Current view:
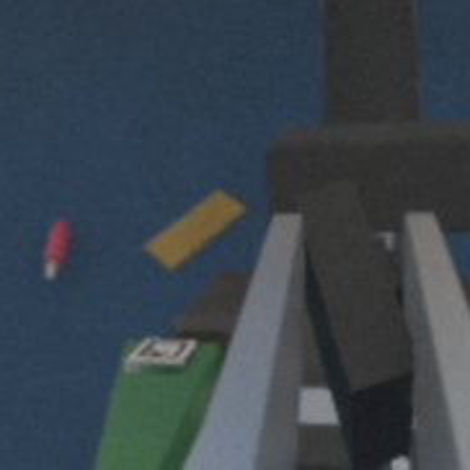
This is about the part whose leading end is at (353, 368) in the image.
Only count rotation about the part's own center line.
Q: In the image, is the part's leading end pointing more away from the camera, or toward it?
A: away

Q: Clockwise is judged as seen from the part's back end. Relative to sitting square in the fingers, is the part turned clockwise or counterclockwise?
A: counterclockwise
